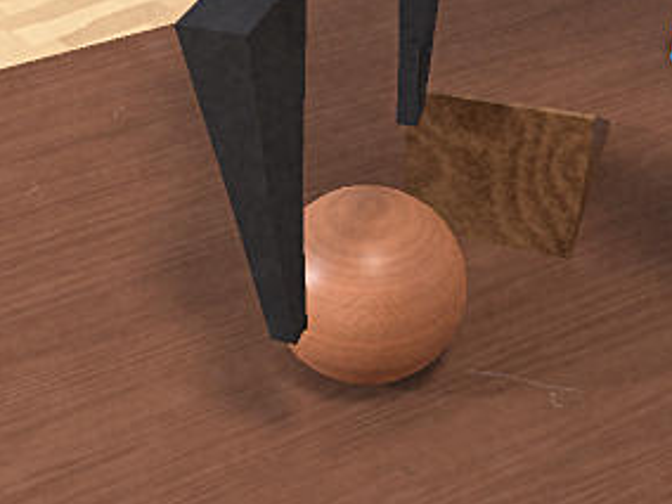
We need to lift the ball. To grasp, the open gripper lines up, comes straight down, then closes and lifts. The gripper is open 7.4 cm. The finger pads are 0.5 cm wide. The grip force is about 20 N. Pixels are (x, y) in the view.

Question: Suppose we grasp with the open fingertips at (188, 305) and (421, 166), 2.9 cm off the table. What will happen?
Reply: It slips out as the fingers close.
